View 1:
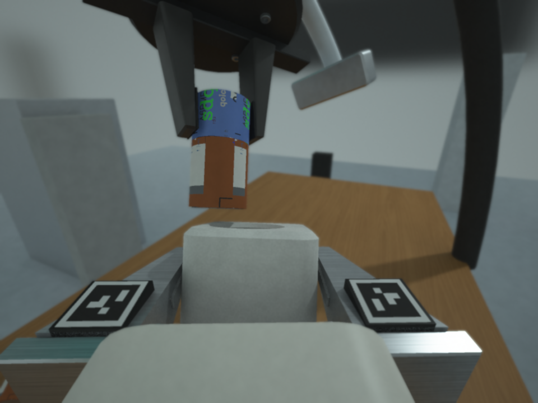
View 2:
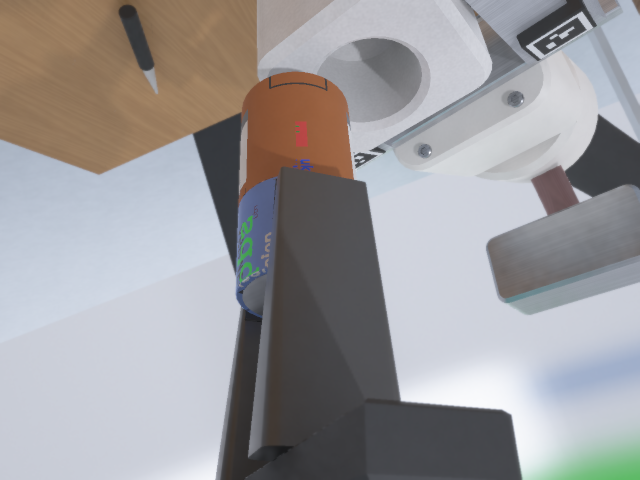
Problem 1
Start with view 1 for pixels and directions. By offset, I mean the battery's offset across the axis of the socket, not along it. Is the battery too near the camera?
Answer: No

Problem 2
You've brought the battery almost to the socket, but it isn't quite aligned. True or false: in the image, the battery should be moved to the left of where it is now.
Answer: False
